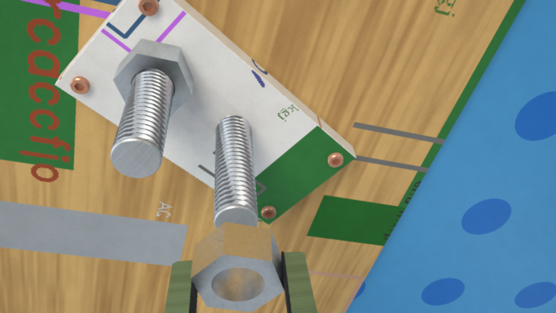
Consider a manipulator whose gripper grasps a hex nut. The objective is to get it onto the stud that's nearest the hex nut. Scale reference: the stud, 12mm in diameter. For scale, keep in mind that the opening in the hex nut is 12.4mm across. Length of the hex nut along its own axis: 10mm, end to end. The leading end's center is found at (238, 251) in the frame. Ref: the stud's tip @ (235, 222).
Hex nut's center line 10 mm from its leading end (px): (238, 284)
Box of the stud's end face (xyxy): [213, 206, 257, 238]
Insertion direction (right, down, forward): [-0.09, -0.60, 0.79]
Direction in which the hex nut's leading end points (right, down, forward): [-0.05, -0.61, 0.79]
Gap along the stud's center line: 9 mm
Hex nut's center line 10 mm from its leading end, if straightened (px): (239, 284)
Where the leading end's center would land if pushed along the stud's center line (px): (238, 224)
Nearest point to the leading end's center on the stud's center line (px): (236, 249)

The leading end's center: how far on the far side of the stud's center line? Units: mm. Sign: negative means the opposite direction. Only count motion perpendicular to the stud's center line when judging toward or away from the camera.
1

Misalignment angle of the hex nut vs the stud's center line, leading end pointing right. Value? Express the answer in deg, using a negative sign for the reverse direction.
2

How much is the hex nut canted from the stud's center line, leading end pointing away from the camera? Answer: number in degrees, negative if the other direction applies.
0

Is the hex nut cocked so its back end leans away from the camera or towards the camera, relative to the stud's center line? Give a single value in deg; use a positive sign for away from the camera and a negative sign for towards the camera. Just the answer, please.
0
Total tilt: 2°
